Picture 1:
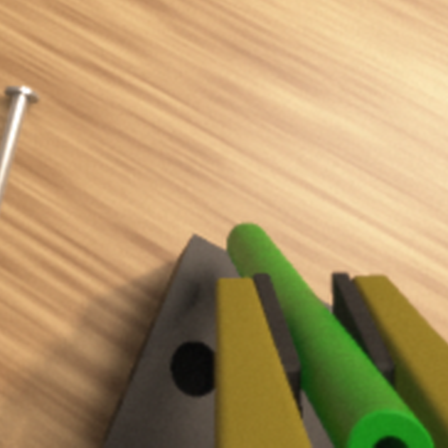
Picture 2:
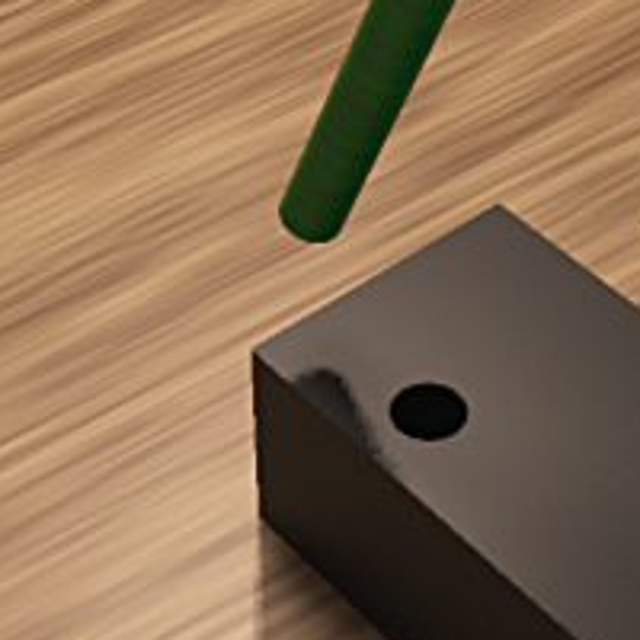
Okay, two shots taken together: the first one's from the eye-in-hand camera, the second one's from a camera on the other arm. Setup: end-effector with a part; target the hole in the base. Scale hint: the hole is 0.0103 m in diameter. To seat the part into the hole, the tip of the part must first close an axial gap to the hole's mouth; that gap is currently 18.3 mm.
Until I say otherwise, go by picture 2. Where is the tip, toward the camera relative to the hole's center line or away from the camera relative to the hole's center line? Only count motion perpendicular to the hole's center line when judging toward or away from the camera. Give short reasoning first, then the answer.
Tip at [311, 215], hole at [428, 411]
Gap along the axis ≈ 18.3 mm
Pushed straight in, it lands at [312, 317]
Its miss has a component of 92.2 px away from the camera
Scale that way ≈ 5.46 px/mm
Offset = 92.2 / 5.46 = 16.9 mm
=> Away

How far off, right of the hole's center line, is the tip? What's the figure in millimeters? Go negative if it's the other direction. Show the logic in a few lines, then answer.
Tip at [311, 215], hole at [428, 411]
Gap along the axis ≈ 18.3 mm
Pushed straight in, it lands at [312, 317]
Its miss has a component of 118.3 px left
Scale that way ≈ 7.57 px/mm
Offset = 118.3 / 7.57 = 15.6 mm
=> -15.6

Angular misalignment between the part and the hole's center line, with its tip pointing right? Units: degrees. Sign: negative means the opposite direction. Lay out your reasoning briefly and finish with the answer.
Tip at [311, 215]
30 mm back along its center line: [385, 58]
If it were straight, that would be at [308, 19]
The difference has a component of 77.4 px right
At about 8.68 px/mm, that's 77.4 / 8.68 = 8.9 mm
Its back end leans asin(8.9 / 30) = 17° that way, so its tip points left
=> -17

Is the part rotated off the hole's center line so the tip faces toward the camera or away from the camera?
Away
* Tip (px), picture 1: [248, 245]
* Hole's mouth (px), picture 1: [195, 368]
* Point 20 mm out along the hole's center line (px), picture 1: [207, 363]
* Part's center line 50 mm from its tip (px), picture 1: [295, 316]
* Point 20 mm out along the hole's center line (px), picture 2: [435, 299]
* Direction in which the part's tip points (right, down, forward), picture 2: [-0.24, 0.45, 0.86]
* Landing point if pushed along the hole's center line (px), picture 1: [234, 258]

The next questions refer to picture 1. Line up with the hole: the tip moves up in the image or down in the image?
Down

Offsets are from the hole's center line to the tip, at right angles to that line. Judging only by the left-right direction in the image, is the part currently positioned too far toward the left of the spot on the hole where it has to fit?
No

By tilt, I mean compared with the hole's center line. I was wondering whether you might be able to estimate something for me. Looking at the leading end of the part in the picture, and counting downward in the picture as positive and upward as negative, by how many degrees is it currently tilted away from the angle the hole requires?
-20°
